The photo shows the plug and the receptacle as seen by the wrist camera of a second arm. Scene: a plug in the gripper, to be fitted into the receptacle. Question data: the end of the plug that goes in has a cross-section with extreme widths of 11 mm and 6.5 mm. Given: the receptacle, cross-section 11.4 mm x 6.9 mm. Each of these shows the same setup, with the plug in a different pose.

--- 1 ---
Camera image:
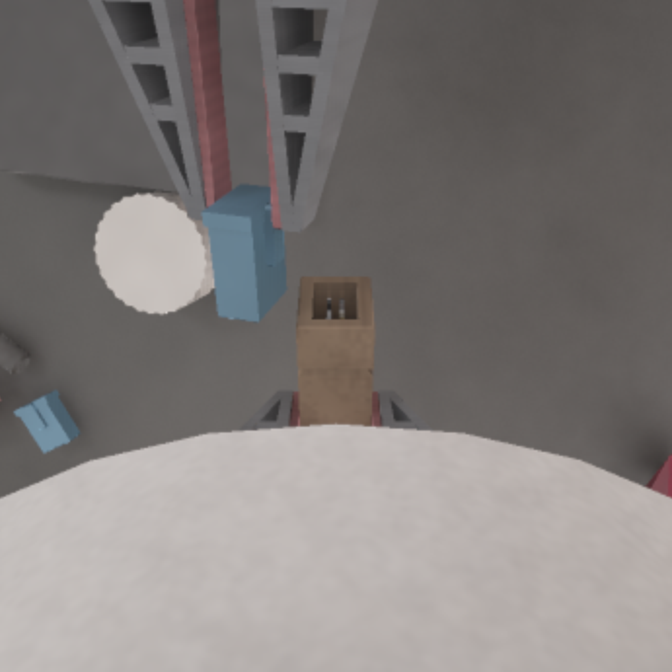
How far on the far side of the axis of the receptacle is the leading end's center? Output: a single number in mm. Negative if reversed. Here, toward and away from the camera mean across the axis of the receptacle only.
-1.3
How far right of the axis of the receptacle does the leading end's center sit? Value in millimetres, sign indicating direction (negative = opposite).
-12.5
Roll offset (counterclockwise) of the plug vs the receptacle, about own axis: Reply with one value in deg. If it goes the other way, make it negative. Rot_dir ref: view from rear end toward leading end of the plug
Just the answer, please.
-18
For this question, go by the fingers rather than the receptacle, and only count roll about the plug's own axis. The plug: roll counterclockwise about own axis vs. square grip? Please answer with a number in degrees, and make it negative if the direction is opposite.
0
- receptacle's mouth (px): [335, 300]
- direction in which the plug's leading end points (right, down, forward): [0.00, 0.80, 0.60]
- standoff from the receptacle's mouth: 0.4 mm

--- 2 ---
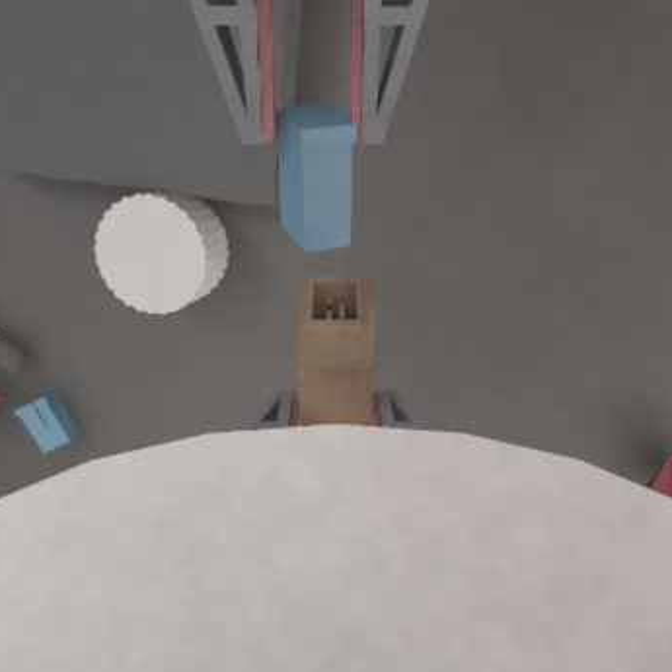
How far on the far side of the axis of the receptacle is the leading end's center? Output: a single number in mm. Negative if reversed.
-2.5
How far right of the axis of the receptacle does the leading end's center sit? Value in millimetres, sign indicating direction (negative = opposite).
-2.9
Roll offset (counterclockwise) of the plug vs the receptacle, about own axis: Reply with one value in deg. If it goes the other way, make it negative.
20
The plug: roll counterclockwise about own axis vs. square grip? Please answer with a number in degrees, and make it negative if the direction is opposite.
20
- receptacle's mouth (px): [335, 300]
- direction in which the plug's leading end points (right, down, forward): [0.00, 0.80, 0.60]
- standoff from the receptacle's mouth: 11.4 mm

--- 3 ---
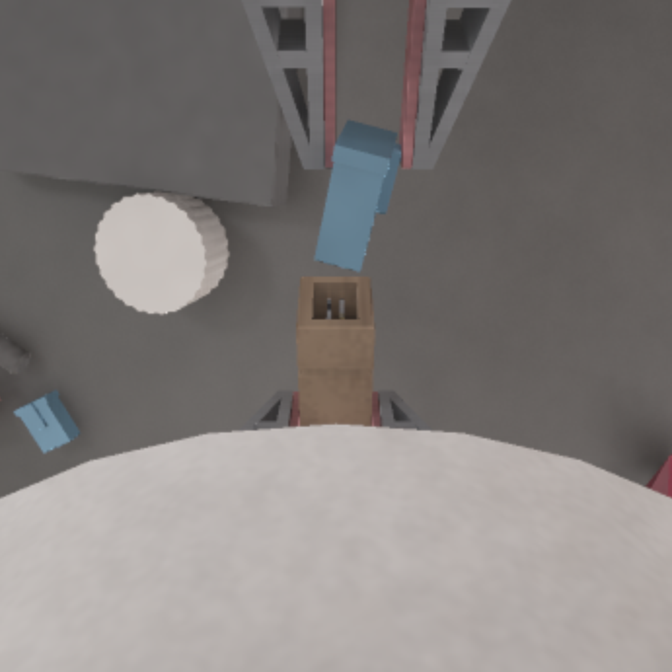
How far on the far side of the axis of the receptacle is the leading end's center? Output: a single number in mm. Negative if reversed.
-2.3
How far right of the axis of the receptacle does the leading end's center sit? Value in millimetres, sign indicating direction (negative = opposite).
1.0
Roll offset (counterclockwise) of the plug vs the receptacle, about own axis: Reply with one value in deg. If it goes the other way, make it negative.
-8
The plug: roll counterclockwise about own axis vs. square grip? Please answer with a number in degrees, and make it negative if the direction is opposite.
-8
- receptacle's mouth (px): [335, 300]
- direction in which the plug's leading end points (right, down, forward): [-0.21, 0.76, 0.62]
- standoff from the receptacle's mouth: 9.1 mm

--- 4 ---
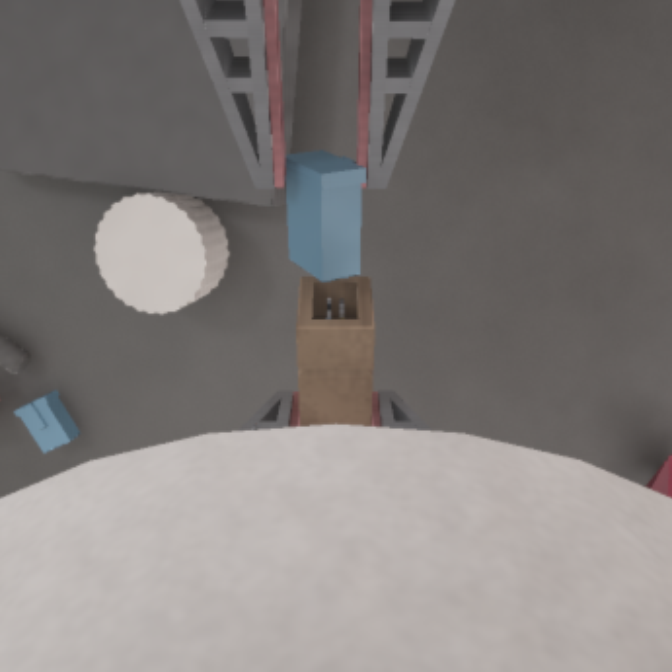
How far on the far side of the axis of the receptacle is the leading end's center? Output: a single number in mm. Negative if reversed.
4.0
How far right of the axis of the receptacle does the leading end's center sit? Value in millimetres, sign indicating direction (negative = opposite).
-1.8
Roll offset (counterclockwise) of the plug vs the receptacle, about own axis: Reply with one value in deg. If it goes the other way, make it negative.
30
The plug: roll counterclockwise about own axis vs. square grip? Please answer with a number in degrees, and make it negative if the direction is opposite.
30
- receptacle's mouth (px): [335, 300]
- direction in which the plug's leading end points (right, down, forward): [0.00, 0.83, 0.56]
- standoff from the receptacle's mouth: 3.4 mm

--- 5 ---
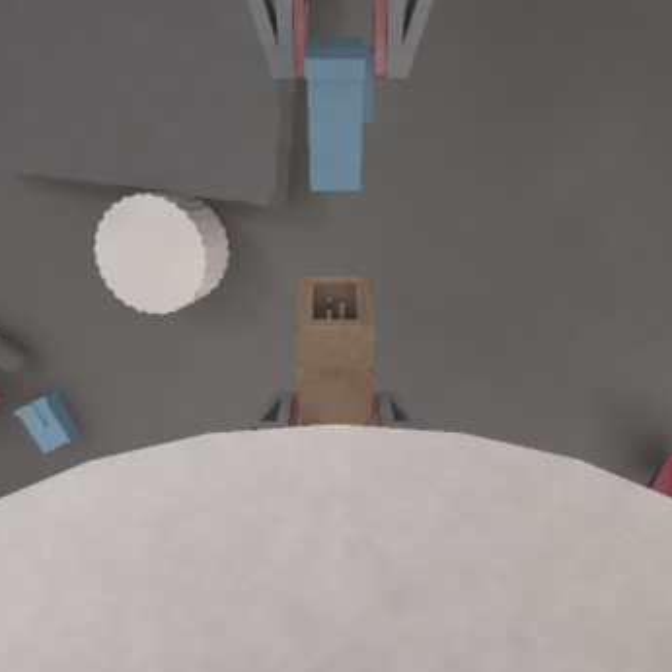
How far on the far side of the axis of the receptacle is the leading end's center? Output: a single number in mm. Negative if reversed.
0.0
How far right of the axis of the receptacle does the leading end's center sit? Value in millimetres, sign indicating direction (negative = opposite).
0.0
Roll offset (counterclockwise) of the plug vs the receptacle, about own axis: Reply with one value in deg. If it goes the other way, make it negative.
0
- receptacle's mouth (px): [335, 300]
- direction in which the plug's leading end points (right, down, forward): [0.00, 0.77, 0.64]
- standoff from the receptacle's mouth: 18.7 mm

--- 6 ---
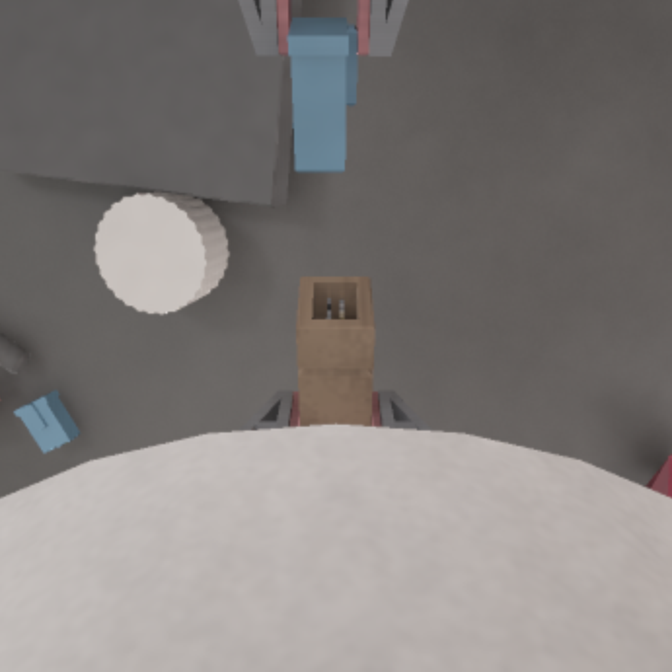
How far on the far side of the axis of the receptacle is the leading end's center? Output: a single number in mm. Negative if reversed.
1.7
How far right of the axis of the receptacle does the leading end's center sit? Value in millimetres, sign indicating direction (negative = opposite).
-1.9
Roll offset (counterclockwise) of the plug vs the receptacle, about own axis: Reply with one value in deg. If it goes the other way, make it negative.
0
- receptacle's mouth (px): [335, 300]
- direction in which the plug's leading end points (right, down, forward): [0.00, 0.77, 0.64]
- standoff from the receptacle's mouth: 20.8 mm
